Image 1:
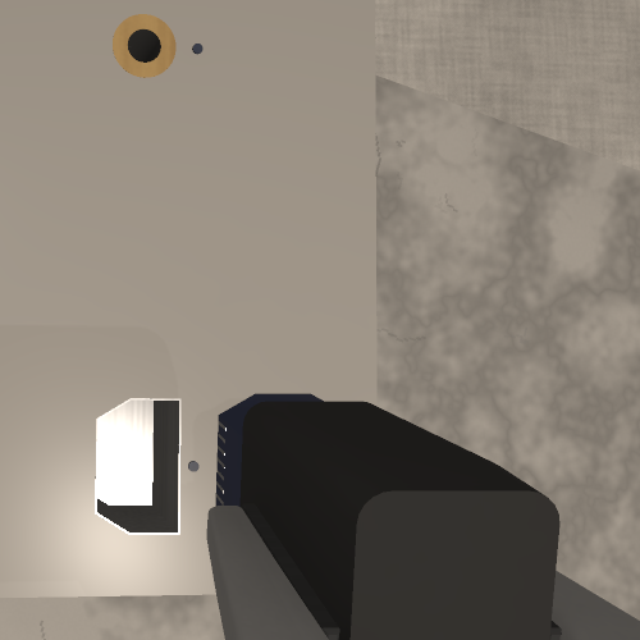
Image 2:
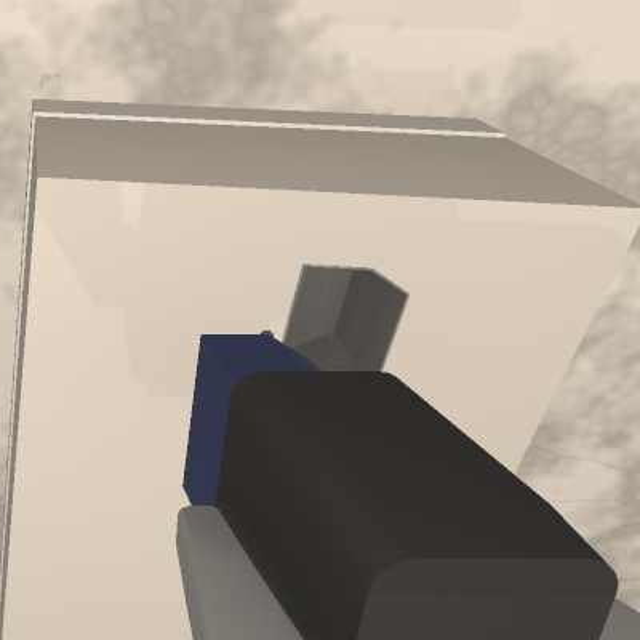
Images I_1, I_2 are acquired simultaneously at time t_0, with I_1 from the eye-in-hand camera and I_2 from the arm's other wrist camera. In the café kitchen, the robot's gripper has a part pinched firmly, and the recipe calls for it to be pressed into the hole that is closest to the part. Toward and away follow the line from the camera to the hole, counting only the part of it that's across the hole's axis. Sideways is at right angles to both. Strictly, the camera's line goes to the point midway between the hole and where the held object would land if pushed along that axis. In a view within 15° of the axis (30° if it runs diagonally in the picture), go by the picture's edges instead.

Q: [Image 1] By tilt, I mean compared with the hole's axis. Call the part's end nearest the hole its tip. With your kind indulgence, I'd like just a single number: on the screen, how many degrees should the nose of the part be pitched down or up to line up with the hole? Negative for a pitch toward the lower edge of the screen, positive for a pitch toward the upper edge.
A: -8°
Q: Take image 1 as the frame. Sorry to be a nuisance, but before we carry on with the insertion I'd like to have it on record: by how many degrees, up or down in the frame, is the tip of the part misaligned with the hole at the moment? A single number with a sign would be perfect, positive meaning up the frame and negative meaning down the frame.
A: +8°
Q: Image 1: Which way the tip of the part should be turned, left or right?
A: It should be turned to the left.
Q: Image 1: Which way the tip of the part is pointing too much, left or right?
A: It points too much to the right.
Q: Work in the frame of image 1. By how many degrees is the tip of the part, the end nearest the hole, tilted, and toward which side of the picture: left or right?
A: 5° to the right
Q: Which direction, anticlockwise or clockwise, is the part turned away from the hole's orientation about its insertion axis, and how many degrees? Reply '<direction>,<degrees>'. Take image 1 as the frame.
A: anticlockwise,2
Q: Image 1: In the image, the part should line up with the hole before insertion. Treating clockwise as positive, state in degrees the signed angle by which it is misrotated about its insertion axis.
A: -2°
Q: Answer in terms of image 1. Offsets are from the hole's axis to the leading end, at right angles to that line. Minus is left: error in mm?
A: 17 mm
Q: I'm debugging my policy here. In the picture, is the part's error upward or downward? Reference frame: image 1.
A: Upward
